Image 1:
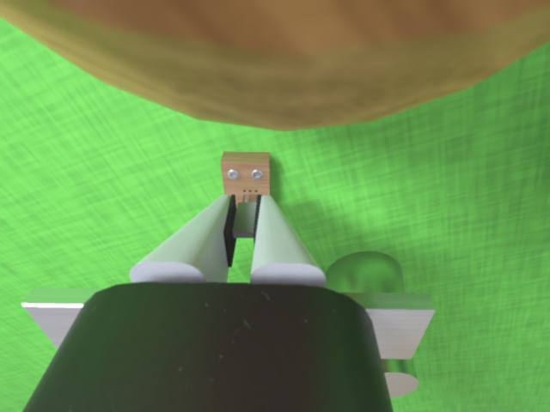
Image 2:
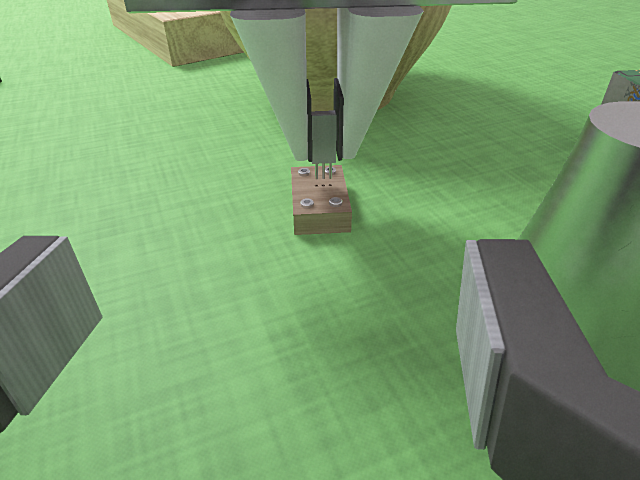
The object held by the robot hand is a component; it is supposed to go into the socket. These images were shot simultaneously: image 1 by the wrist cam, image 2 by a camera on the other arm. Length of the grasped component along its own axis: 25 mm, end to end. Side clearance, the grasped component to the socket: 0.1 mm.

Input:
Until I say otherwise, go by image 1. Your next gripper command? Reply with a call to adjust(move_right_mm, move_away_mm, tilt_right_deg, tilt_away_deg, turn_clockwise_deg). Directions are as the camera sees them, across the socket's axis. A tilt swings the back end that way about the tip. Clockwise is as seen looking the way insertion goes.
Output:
adjust(0.0, 0.0, 0, 0, 0)

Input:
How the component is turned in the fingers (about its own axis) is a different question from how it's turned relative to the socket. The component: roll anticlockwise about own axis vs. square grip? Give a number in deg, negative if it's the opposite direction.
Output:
0

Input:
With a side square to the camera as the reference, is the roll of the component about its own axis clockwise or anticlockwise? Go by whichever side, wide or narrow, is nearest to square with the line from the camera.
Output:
anticlockwise
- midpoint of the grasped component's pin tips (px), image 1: [250, 195]
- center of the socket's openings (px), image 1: [250, 191]
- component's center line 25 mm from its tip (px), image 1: [244, 234]
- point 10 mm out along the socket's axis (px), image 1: [248, 205]
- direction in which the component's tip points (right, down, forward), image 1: [0.02, -0.62, 0.79]
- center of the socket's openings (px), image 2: [323, 185]
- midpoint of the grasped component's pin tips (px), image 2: [323, 178]
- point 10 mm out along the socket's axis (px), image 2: [323, 161]
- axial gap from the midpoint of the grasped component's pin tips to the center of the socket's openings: 2.9 mm
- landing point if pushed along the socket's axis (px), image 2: [323, 185]
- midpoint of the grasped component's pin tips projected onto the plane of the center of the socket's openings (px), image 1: [250, 191]
